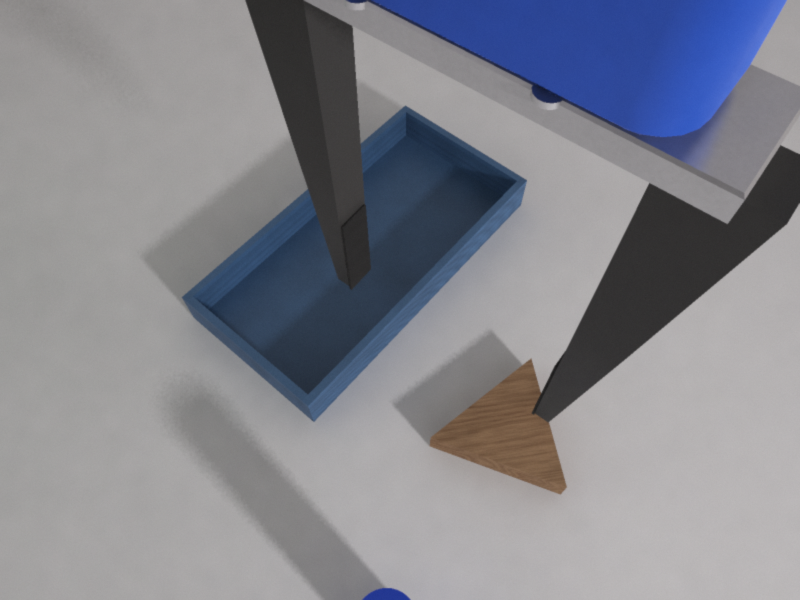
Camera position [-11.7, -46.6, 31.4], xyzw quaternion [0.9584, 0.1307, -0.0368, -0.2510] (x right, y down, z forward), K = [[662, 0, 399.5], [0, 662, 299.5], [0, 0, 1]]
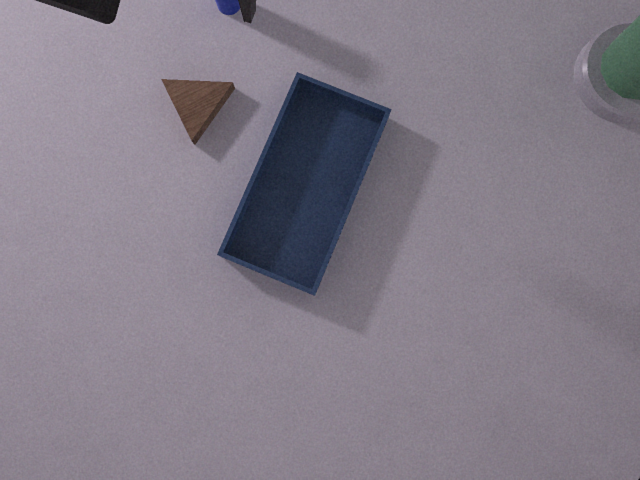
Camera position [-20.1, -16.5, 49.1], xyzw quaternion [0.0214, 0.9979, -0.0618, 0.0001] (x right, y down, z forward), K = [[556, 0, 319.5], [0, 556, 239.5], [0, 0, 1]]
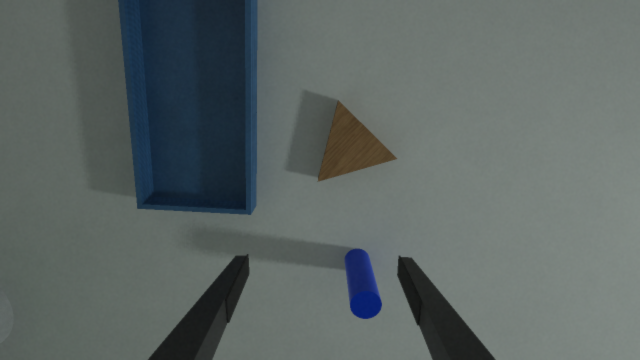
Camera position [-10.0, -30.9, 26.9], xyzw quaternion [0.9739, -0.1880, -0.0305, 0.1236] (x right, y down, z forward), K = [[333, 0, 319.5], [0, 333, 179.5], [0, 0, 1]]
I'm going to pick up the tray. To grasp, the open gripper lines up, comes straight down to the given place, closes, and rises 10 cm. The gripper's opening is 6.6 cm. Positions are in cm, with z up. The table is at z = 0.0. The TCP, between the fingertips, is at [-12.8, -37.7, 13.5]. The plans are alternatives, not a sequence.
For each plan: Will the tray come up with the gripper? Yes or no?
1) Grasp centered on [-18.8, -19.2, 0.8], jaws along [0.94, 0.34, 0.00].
No
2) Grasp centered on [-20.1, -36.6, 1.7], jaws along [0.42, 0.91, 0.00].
Yes
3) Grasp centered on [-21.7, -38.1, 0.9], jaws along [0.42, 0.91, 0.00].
Yes
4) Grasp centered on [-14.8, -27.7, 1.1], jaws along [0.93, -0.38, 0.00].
Yes
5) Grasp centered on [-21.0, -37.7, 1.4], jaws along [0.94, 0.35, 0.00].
No
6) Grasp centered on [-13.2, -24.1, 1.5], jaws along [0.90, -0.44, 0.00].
Yes
